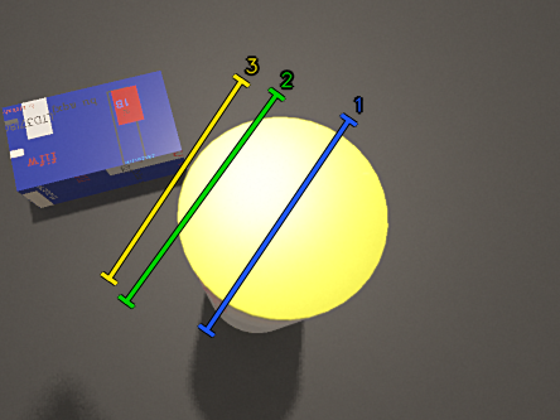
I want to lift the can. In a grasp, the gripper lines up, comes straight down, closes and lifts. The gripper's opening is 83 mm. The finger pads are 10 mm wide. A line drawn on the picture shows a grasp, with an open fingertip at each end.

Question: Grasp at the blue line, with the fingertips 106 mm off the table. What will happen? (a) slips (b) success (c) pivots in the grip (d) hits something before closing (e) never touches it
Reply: b
